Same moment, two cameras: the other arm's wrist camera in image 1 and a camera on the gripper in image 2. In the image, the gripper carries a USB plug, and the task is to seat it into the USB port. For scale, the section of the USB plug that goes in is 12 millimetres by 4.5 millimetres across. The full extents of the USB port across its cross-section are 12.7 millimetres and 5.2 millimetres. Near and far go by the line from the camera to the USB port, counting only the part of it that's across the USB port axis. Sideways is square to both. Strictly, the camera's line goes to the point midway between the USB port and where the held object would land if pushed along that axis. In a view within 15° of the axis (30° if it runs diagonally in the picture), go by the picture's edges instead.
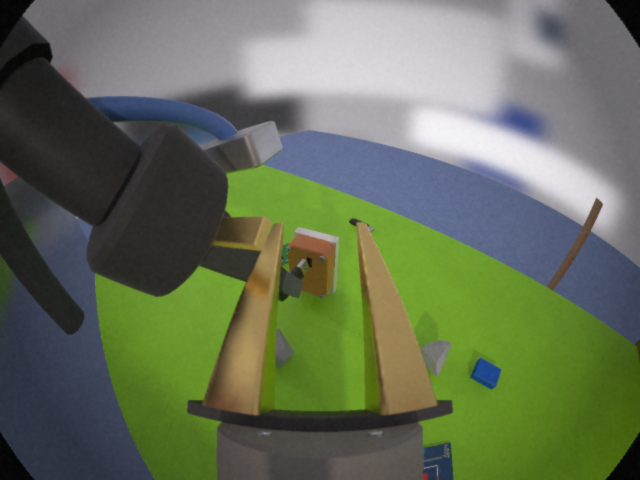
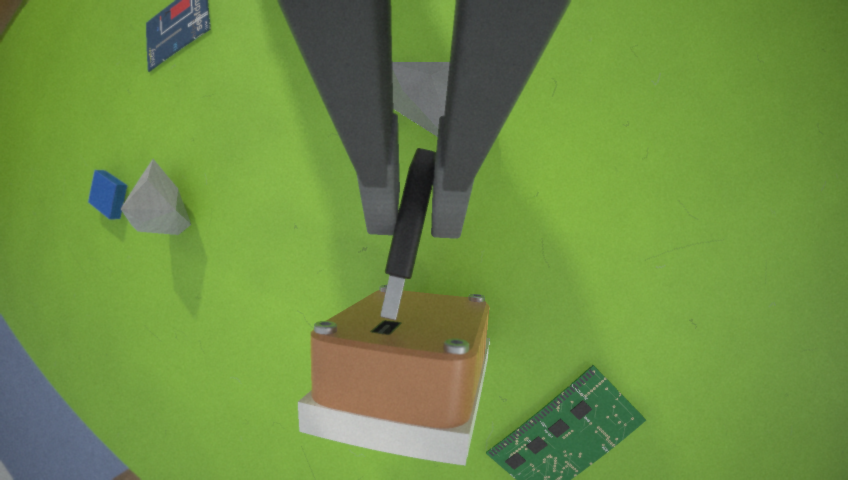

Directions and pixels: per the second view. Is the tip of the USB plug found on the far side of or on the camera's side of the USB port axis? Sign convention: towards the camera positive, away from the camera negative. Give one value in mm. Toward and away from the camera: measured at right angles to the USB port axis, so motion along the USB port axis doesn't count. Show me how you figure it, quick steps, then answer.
The second view: leading end at (389,315), USB port at (386,327)
The first view: leading end at (306,263), USB port at (309,262)
Let g be the gap along the axis, d the offset away from the second view's camera, and s the offset to the right in the second view
s ≈ 0.6 mm
In the second view it looks 3.4 mm out along the axis: 0.95 g + 0.3 d = 3.4
In the first view it looks -2.2 mm across the axis (right is positive): 0.68 d - 0.73 s = -2.2
Solving: g = 4.4 mm, d = -2.6 mm
Final answer: 2.6

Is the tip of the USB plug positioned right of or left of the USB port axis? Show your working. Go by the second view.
Leading end at (389,315), USB port at (386,327)
Gap along the axis ≈ 4.4 mm
Pushed straight in, it lands at (388,330)
Its miss has a component of 2.1 px right
Scale that way ≈ 3.39 px/mm
Offset = 2.1 / 3.39 = 0.6 mm
Final answer: right

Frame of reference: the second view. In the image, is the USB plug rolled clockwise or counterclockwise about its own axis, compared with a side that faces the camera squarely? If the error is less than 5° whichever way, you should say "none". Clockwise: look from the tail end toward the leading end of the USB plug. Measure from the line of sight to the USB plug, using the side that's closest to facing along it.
none

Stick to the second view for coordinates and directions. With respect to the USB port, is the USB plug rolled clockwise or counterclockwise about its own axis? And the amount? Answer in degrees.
counterclockwise, 13°

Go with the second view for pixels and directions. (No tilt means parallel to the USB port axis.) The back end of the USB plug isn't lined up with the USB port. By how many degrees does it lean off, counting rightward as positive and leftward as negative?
+10°

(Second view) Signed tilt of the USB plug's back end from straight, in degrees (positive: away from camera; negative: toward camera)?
+6°

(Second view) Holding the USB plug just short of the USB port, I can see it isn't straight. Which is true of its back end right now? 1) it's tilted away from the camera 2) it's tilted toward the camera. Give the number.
1
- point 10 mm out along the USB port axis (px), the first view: (305,268)
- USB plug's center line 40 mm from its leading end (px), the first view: (283,291)
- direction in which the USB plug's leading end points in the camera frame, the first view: [0.52, -0.63, 0.57]
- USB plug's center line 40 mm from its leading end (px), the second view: (420,181)
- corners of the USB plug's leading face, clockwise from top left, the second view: (383,310), (397,314), (395,320), (380,316)
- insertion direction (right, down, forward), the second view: [-0.06, 0.99, 0.09]
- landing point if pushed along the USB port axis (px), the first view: (308,260)
